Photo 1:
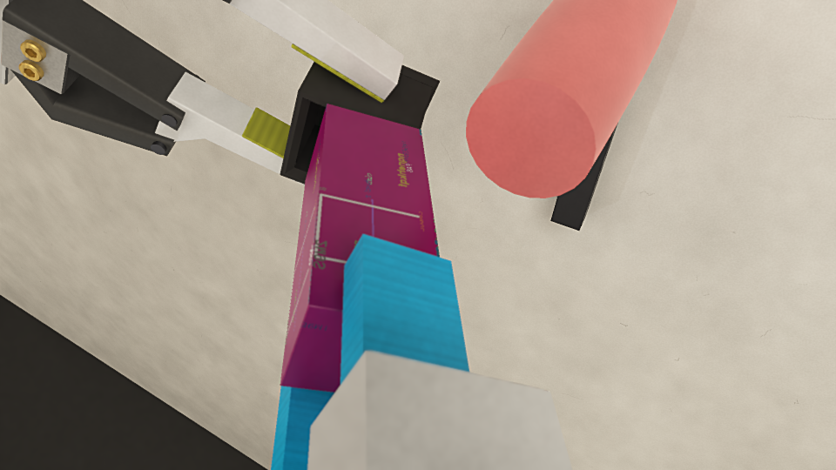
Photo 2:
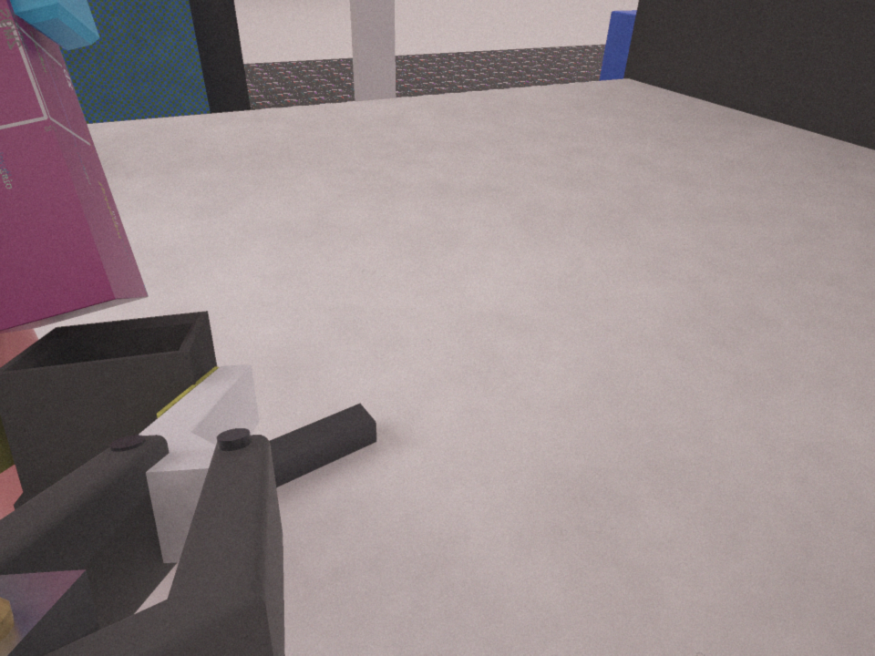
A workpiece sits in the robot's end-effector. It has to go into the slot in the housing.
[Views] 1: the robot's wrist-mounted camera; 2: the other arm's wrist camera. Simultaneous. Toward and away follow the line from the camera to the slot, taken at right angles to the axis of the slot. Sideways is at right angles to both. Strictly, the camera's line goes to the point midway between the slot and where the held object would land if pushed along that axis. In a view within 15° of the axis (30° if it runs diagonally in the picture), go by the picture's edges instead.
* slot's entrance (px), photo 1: (344, 158)
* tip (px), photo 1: (361, 155)
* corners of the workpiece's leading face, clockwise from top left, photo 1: (327, 103), (421, 129), (391, 199), (305, 179)
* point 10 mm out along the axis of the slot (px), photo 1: (335, 181)
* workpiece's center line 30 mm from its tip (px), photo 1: (361, 227)
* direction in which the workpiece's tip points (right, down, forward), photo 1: [-0.08, -0.69, 0.72]
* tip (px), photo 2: (73, 314)
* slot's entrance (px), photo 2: (116, 338)
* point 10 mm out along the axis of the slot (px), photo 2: (106, 294)
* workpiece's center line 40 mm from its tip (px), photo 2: (5, 135)
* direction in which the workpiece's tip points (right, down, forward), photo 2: [0.28, 0.95, 0.13]
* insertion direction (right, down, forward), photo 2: [0.05, 0.96, 0.28]
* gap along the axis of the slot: 5 mm
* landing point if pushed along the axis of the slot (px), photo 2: (78, 337)
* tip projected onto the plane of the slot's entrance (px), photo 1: (366, 143)

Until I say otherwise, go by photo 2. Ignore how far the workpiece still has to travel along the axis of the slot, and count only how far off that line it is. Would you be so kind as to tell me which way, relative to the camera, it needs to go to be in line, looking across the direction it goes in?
Toward the camera

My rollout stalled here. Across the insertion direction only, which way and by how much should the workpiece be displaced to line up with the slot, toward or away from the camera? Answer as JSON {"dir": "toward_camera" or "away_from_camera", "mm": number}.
{"dir": "toward_camera", "mm": 7}

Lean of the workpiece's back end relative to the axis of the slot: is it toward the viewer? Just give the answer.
no

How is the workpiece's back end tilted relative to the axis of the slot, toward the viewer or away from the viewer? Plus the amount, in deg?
away, 14°

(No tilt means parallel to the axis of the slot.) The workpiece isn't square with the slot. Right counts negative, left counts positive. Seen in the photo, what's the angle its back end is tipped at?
7°

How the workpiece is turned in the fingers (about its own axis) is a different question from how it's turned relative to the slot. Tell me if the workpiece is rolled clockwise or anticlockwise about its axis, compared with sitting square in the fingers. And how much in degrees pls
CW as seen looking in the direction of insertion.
anticlockwise, 7°

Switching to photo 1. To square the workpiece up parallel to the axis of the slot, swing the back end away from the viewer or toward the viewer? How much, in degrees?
away, 11°

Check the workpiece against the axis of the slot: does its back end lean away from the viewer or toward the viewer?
toward
